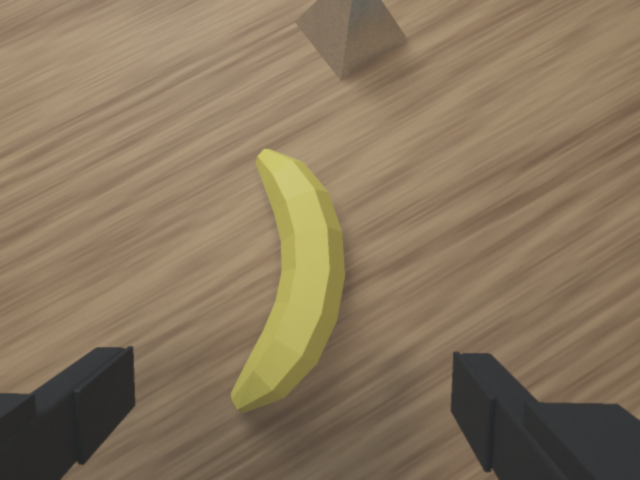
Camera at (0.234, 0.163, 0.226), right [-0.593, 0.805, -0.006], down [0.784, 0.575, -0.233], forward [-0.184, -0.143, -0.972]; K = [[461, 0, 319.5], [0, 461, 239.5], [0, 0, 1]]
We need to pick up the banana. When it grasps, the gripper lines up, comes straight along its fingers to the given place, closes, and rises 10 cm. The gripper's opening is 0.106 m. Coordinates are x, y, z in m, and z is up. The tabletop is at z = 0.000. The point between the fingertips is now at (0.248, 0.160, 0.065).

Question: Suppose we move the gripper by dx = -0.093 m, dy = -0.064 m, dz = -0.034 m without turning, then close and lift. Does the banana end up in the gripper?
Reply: No.

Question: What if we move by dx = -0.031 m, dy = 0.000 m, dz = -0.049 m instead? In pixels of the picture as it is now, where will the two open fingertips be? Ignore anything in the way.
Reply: (223, 312) and (458, 316)

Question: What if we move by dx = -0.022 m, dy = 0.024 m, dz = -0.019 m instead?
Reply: (241, 364) and (524, 369)

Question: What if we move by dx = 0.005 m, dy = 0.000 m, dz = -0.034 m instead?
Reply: (160, 381) and (421, 386)

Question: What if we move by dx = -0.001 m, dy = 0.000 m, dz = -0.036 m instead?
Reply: (170, 370) and (428, 374)
